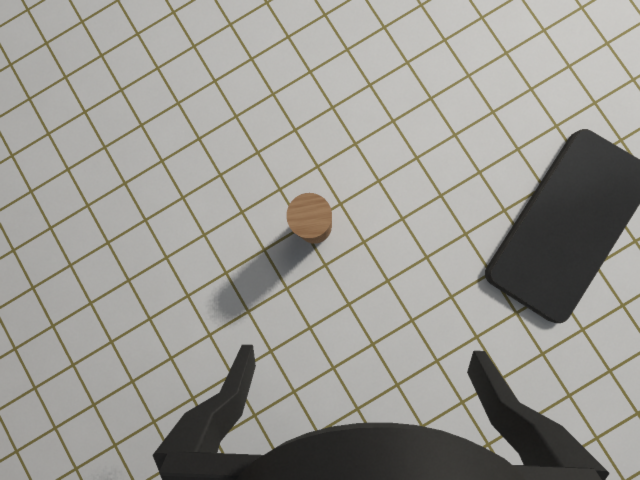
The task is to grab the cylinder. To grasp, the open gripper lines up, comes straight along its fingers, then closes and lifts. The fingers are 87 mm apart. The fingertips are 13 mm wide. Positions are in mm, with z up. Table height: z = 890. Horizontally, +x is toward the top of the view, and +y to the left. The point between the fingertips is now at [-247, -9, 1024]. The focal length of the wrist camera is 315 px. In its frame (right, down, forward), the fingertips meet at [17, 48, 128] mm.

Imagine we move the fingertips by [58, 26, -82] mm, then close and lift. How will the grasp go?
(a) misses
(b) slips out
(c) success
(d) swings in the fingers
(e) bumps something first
c

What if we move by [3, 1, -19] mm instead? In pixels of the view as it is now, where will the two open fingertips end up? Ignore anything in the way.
[261, 336] and [448, 341]

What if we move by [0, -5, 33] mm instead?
[243, 389] and [535, 399]

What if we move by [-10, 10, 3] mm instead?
[227, 382] and [448, 389]

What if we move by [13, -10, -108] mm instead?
[303, 295] and [419, 297]

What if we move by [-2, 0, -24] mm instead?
[266, 346] and [448, 351]

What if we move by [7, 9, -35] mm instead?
[253, 321] and [420, 326]
